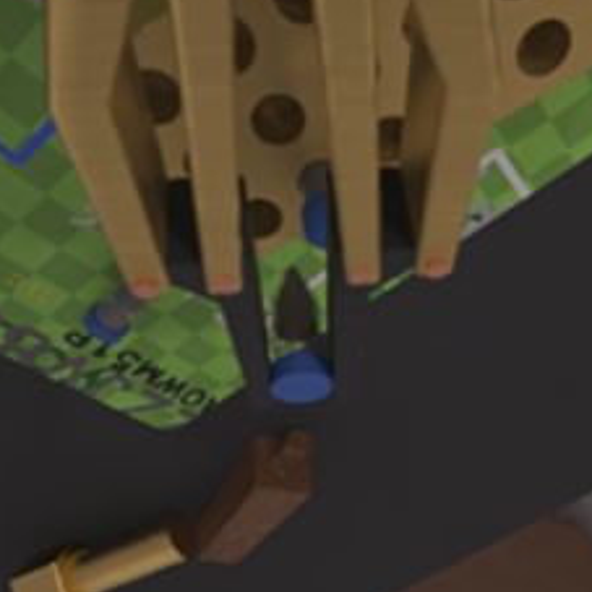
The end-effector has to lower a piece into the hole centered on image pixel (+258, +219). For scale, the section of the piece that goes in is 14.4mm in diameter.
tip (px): (292,268)
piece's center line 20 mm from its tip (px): (296,323)
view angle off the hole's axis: 36.1°
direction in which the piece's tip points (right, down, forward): [-0.11, -0.87, 0.47]
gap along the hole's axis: 24 mm
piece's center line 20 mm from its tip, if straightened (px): (299,314)
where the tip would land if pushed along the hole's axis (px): (284,220)
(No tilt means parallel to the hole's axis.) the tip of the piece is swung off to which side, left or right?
right
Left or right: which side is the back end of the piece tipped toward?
Left
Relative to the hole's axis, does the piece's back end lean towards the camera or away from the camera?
away
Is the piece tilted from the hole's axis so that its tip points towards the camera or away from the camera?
towards
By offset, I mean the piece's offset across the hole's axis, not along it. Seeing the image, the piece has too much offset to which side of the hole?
The right
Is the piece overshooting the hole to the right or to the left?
right
